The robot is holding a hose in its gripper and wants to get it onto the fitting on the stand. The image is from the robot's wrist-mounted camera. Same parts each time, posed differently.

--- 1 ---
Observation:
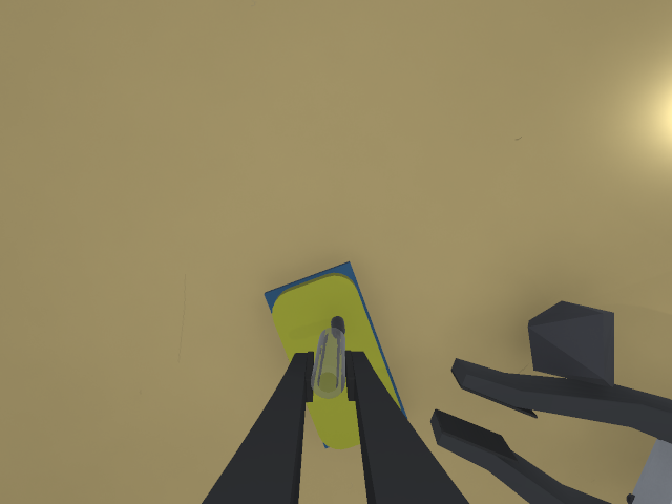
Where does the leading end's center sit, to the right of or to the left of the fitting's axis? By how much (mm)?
Left, 2.9 mm
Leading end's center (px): (332, 340)
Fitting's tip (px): (338, 333)
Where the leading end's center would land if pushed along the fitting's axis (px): (332, 334)
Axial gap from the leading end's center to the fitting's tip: 7.5 mm

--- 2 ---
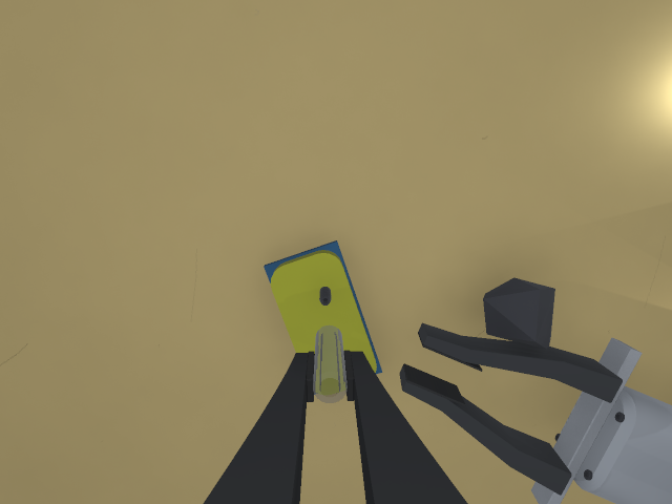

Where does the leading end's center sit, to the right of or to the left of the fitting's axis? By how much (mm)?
Right, 1.4 mm
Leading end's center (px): (328, 337)
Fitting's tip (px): (325, 301)
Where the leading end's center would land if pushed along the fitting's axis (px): (327, 302)
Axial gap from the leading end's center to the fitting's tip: 48.3 mm

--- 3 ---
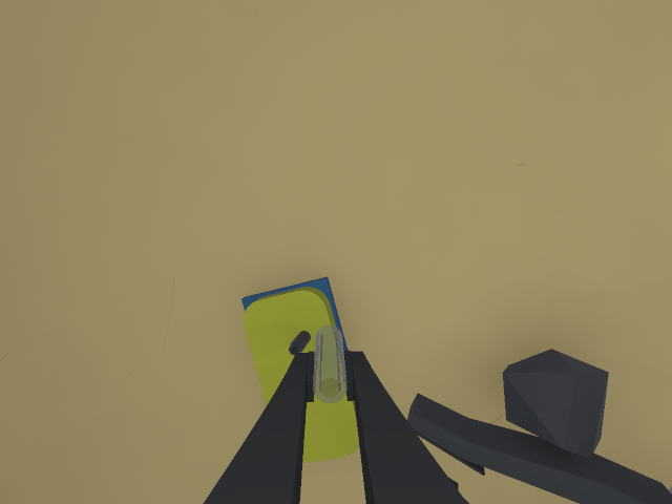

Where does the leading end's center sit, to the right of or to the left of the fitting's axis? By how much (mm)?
Right, 16.2 mm
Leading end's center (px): (328, 337)
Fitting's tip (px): (294, 350)
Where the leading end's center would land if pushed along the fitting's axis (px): (330, 334)
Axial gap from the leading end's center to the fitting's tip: 3.6 mm

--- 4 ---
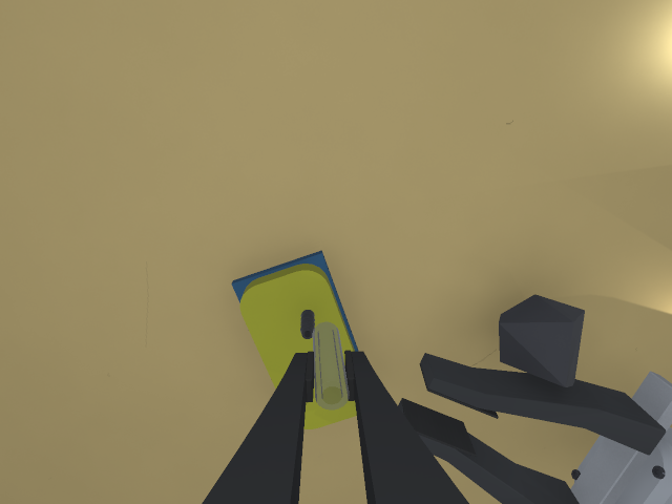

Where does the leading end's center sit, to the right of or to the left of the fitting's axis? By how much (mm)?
Right, 7.7 mm
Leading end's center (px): (325, 333)
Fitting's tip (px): (307, 334)
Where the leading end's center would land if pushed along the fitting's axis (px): (325, 328)
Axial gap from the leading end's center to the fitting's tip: 4.5 mm

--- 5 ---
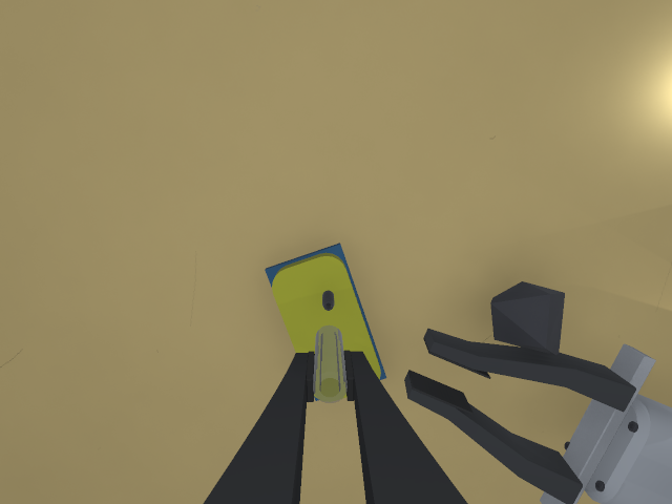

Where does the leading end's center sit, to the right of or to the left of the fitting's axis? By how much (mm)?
Left, 0.1 mm
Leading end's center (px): (328, 337)
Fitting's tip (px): (328, 306)
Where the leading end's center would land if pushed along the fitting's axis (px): (328, 306)
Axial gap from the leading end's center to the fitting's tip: 41.4 mm
